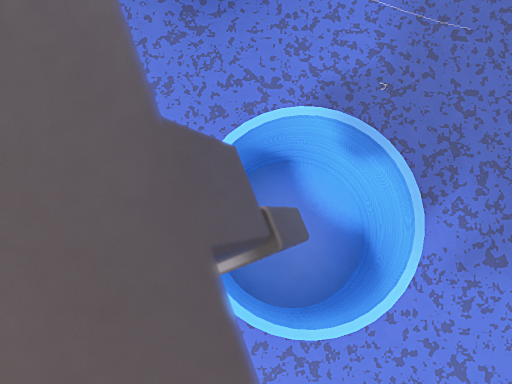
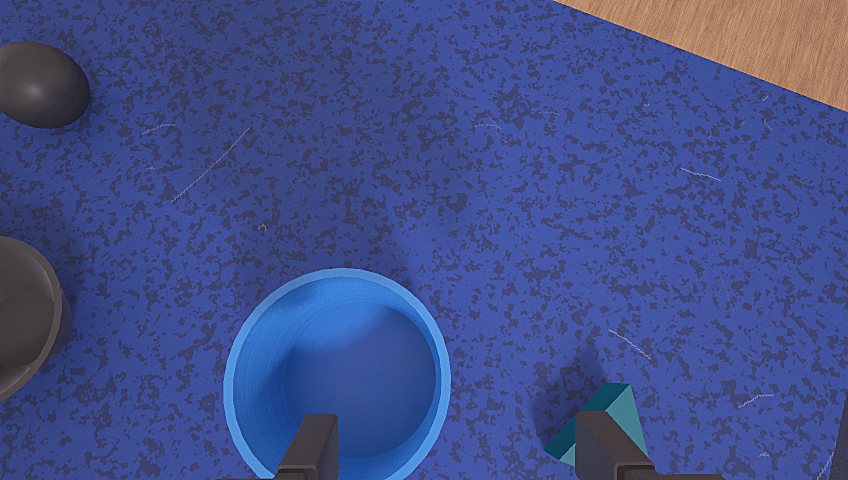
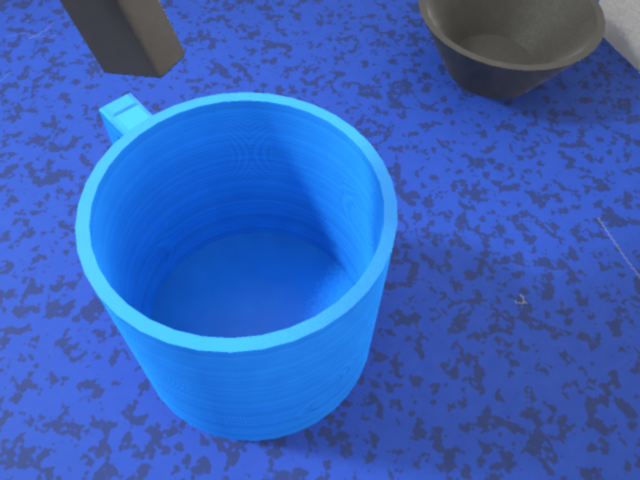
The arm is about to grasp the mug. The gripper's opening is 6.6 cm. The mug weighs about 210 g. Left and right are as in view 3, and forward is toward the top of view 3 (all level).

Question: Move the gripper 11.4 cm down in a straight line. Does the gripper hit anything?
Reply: Yes.
